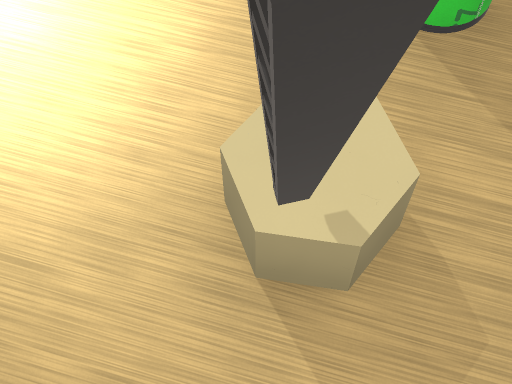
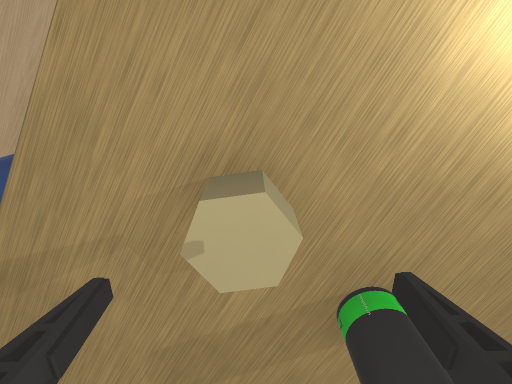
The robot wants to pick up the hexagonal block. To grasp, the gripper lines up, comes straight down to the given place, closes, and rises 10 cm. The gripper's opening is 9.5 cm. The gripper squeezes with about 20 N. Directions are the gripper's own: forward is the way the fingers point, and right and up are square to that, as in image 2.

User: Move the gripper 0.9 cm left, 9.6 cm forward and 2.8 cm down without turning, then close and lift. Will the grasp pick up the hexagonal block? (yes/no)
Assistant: yes

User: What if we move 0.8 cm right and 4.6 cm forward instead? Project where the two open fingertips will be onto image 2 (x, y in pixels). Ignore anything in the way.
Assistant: [170, 224] and [364, 221]

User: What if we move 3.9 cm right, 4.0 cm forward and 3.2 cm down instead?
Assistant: [237, 284] and [422, 281]
